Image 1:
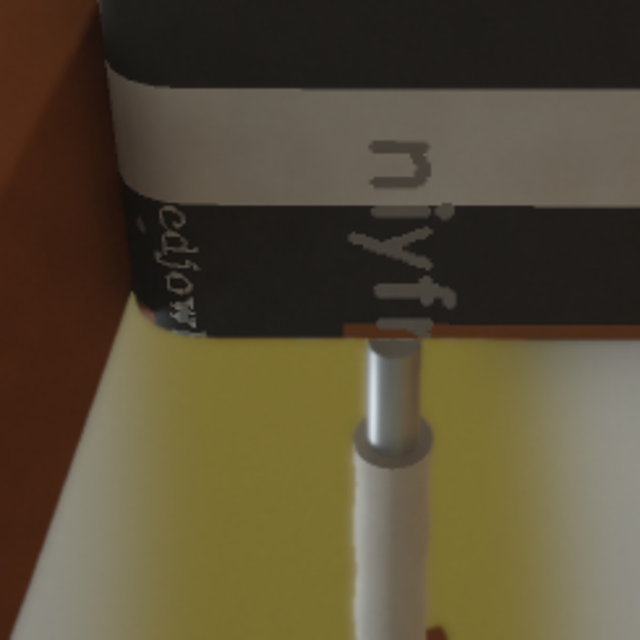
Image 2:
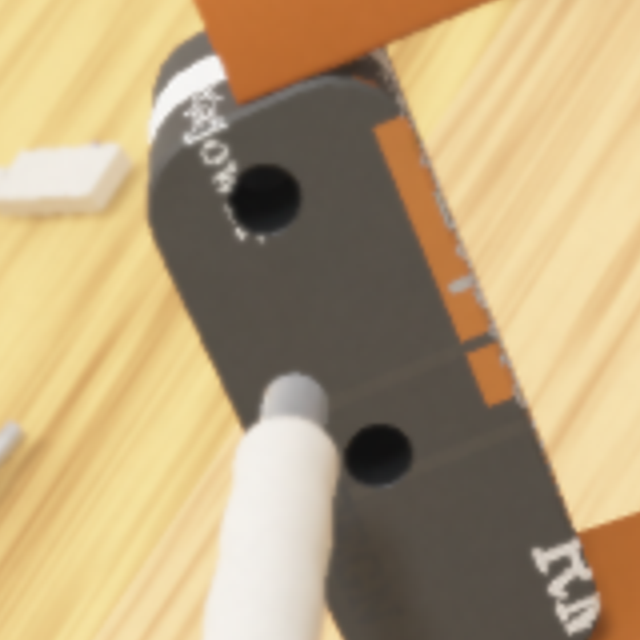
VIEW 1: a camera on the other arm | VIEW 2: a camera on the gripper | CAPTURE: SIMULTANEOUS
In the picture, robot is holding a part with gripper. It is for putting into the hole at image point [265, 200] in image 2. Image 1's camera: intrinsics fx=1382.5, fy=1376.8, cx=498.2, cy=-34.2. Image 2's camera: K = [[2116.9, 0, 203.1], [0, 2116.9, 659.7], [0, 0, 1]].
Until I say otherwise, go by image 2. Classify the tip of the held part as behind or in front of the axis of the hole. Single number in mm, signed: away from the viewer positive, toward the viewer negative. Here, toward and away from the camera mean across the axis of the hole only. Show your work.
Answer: Image 2: tip at (295, 403), hole at (265, 200)
Image 1: tip at (394, 339), hole at (242, 246)
Let g be the gap along the axis, d the offset away from image 2's camera, and s the offset to the right in image 2
s ≈ 0.5 mm
In image 2 it looks 12.7 mm out along the axis: 0.29 g + 0.96 d - 0.01 s = 12.7
In image 1 it looks 7.9 mm out along the axis: 0.84 g - 0.04 d + 0.55 s = 7.9
Solving: g = 9.6 mm, d = 10.3 mm
Answer: 10.3
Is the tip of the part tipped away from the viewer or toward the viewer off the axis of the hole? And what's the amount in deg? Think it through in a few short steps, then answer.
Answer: If it were straight, the part would be seen about 22° from end-on
It's seen about 22° from end-on
Its back end leans 22 - 22 = 0°
Answer: 0 degrees
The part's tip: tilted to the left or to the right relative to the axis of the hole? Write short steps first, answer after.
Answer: Tip at (295, 403)
30 mm back along its center line: (264, 624)
If it were straight, that would be at (320, 627)
The difference has a component of 55.9 px to the left
At about 19.69 px/mm, that's 55.9 / 19.69 = 2.8 mm
Its back end leans asin(2.8 / 30) = 5° that way, so its tip points to the right
Answer: Right
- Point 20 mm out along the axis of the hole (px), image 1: (260, 474)
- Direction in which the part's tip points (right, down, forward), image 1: [0.04, -0.89, -0.46]
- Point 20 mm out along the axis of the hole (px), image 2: (276, 305)
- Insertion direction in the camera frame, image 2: [-0.01, -0.49, 0.87]
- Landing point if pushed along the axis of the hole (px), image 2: (289, 348)
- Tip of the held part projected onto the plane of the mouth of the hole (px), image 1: (390, 226)
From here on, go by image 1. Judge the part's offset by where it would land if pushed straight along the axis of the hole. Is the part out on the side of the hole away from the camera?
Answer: Yes
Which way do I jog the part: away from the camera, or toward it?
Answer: toward
